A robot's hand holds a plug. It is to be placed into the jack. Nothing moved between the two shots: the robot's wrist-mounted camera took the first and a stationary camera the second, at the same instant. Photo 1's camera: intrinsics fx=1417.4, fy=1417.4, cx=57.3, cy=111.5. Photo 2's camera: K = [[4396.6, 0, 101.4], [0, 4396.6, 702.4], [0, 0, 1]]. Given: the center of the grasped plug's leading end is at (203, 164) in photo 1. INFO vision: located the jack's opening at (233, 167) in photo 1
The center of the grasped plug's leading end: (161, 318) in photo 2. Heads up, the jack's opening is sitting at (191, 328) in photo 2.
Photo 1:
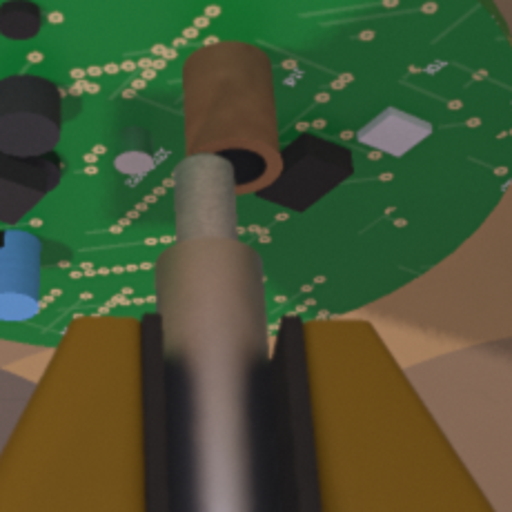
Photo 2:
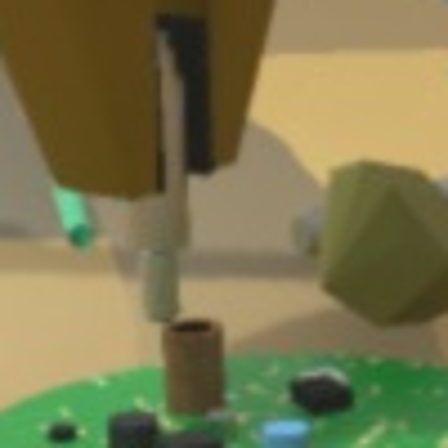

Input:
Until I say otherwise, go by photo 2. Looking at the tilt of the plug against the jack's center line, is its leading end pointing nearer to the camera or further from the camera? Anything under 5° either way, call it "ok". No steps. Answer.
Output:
ok

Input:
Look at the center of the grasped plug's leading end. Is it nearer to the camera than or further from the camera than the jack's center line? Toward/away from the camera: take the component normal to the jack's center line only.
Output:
nearer

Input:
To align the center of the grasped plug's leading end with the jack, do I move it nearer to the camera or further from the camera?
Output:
further

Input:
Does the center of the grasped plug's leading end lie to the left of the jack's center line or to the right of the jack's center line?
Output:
left

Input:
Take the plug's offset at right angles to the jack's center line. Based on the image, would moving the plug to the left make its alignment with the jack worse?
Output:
Yes
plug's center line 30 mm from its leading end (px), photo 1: (218, 470)
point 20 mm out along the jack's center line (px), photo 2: (184, 192)
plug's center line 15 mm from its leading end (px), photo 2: (156, 217)
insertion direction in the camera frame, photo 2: [0.06, 0.93, 0.37]
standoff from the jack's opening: 1.8 mm
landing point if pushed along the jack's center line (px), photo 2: (162, 331)
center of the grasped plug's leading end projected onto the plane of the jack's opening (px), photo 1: (202, 148)
